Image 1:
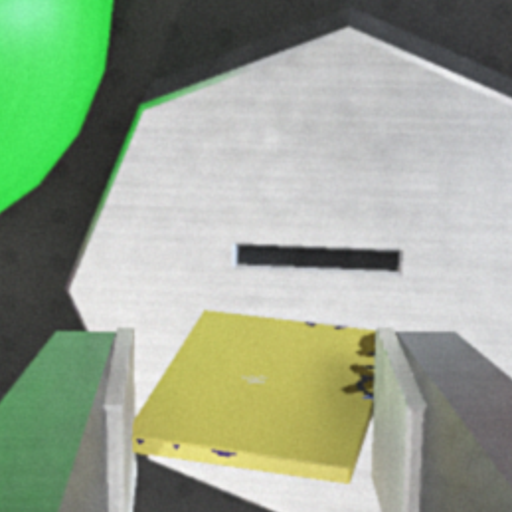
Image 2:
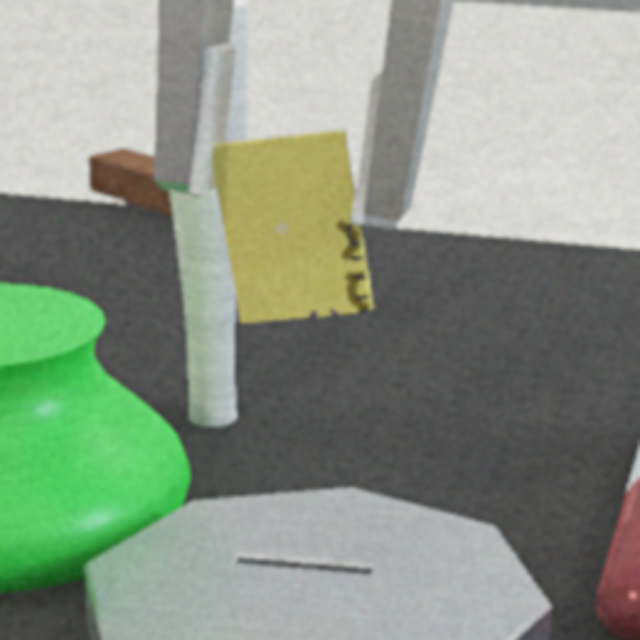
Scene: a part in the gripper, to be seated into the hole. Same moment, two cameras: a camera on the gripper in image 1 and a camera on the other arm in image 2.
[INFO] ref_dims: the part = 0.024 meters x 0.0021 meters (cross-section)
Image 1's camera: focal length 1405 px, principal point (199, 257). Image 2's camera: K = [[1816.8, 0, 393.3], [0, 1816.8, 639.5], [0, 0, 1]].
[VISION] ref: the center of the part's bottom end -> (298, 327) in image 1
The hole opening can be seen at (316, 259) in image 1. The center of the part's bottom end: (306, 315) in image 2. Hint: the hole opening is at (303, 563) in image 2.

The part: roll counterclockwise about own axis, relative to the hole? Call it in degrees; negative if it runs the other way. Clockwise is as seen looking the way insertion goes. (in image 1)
0
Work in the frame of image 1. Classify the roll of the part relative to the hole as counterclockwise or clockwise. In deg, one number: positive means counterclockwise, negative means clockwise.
0
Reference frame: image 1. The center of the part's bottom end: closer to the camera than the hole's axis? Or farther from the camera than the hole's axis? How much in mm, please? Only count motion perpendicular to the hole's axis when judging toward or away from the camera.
closer, 9.8 mm
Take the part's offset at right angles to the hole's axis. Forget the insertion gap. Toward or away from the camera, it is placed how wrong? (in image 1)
Too much toward the camera
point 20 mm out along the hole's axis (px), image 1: (312, 314)
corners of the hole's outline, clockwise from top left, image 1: (235, 246), (399, 252), (398, 273), (235, 266)
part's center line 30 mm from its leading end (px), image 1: (239, 450)
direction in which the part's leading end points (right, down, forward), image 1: [0.27, -0.38, 0.89]
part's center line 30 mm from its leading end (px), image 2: (278, 148)
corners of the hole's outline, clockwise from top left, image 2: (238, 554), (371, 565), (368, 573), (234, 562)
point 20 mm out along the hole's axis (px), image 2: (303, 465)
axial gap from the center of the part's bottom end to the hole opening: 44.8 mm
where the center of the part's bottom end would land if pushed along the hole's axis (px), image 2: (306, 540)
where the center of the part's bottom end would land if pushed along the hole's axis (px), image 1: (310, 199)
